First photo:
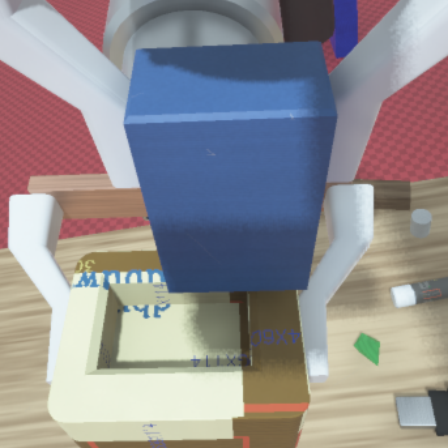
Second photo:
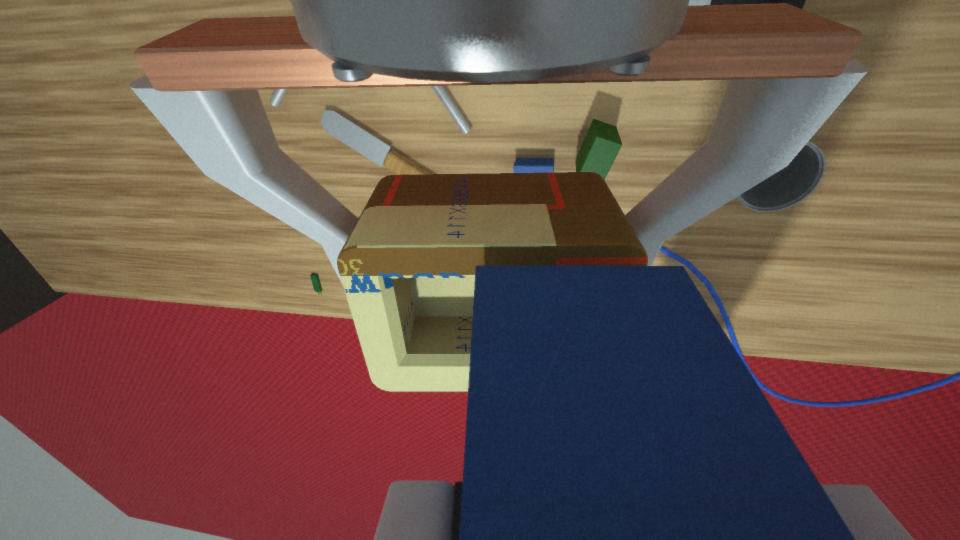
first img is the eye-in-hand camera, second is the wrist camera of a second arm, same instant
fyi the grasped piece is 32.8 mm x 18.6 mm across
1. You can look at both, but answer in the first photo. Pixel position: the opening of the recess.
[175, 318]
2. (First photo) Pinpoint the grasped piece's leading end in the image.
[236, 258]
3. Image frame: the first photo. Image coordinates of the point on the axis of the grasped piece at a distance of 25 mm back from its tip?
[233, 198]
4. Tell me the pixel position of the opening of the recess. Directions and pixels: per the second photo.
[484, 325]
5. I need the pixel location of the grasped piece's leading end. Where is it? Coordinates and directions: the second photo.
[570, 304]
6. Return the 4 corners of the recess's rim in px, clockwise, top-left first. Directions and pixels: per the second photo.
[389, 284], [578, 283], [565, 360], [405, 360]
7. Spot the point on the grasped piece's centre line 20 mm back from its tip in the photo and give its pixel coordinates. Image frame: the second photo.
[593, 405]
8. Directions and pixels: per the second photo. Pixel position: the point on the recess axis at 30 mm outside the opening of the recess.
[482, 468]
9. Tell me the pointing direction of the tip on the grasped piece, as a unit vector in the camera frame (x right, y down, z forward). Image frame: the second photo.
[0.03, -0.61, 0.79]
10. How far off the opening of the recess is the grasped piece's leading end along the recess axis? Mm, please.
7 mm
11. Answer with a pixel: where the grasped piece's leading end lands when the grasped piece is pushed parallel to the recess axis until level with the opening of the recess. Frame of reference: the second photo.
[564, 279]
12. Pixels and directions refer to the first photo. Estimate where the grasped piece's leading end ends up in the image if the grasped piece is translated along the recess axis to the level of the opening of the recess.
[236, 273]
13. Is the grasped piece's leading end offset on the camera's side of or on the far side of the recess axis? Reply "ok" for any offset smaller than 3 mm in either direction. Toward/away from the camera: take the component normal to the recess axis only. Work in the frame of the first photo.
far side
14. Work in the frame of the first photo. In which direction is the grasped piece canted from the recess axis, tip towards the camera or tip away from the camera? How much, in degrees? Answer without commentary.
1 degree away
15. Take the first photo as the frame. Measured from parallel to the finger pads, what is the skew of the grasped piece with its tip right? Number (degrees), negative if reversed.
+1
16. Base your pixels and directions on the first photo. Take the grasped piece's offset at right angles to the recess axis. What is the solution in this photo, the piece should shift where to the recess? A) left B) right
A
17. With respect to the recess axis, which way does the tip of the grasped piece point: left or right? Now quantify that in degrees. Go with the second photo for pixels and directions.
1 degree right
